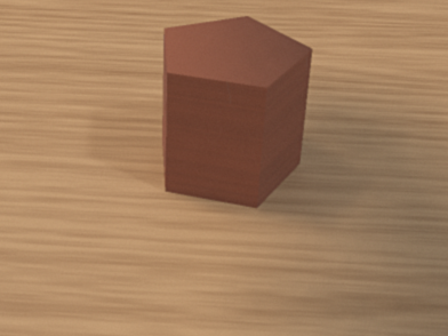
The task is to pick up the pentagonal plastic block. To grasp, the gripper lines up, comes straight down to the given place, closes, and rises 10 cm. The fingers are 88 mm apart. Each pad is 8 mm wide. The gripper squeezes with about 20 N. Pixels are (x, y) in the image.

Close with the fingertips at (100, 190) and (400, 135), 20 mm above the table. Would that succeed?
No
